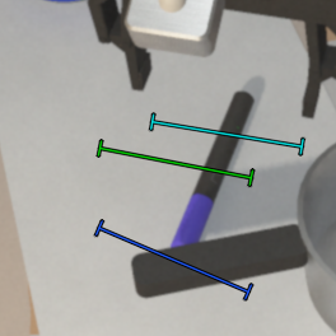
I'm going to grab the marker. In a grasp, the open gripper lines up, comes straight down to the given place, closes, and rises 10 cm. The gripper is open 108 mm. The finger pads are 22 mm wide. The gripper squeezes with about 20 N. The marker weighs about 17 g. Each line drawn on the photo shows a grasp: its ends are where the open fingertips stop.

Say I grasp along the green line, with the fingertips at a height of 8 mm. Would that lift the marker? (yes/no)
yes
